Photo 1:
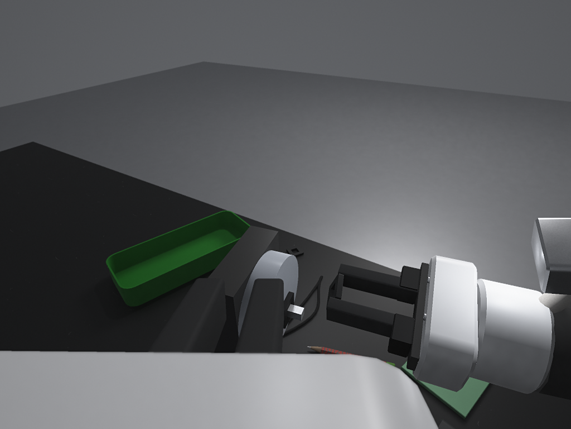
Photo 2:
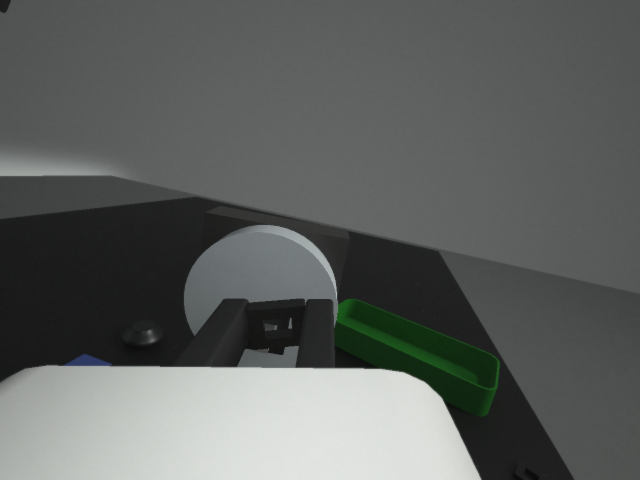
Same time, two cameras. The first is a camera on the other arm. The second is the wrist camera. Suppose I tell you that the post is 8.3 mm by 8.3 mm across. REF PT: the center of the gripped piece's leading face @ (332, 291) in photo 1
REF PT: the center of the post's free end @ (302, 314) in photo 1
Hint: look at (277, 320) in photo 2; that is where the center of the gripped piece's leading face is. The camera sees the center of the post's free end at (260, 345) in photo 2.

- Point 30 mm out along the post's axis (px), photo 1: (334, 323)
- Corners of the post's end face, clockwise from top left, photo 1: (304, 307), (304, 314), (301, 320), (301, 314)
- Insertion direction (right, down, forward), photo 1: [-0.93, -0.19, 0.31]
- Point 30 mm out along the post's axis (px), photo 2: (246, 382)
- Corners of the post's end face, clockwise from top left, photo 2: (254, 337), (269, 339), (267, 353), (252, 350)
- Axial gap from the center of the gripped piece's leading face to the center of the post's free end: 23.7 mm
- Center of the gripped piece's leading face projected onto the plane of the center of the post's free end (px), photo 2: (285, 298)
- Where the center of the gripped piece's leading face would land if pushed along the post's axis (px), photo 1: (306, 284)
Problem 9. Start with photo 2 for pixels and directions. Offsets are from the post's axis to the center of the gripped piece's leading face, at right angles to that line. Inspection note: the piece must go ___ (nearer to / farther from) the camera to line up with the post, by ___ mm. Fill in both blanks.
Farther from, 30.2 mm
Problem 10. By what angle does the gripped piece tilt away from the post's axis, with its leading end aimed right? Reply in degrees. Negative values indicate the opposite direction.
-15
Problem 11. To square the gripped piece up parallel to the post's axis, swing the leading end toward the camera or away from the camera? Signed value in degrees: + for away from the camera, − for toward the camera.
16
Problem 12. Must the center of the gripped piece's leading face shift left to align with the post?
Yes
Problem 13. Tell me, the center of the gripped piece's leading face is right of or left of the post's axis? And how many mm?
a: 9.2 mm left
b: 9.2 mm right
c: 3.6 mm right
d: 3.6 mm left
c
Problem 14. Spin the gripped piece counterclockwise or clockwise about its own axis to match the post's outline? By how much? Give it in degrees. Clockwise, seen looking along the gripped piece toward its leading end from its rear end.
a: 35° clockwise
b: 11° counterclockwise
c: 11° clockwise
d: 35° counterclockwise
c
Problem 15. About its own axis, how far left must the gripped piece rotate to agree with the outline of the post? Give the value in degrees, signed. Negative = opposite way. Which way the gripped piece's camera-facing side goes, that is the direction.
-11
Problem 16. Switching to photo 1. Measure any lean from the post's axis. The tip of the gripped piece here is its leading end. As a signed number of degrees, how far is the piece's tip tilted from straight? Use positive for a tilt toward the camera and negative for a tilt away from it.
+21°
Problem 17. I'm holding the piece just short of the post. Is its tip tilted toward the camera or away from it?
Toward the camera.
